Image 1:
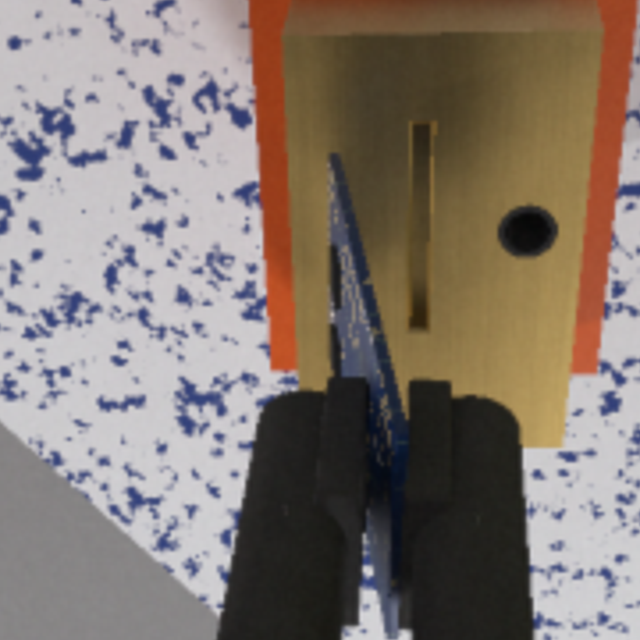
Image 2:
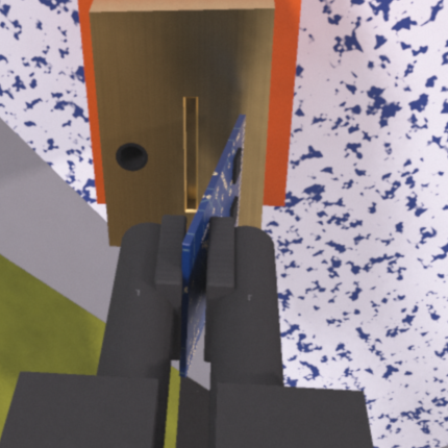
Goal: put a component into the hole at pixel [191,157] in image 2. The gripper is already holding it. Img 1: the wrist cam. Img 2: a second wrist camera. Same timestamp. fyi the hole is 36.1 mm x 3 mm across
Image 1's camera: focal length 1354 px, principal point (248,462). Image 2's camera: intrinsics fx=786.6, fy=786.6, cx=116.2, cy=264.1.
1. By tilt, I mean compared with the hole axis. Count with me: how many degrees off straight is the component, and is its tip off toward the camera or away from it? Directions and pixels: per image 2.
4 degrees, away from the camera.

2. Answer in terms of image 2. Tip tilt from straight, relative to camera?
4° away from the camera.

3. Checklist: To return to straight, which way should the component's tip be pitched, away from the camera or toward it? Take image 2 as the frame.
The tip should be pitched 4° toward the camera.

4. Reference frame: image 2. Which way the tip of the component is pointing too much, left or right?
It points too much to the right.

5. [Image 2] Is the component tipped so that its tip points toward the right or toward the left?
Its tip points toward the right.

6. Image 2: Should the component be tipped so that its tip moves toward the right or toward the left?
Its tip should move toward the left.

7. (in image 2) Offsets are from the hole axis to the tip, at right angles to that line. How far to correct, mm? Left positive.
13.2 mm

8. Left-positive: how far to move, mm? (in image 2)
13.2 mm
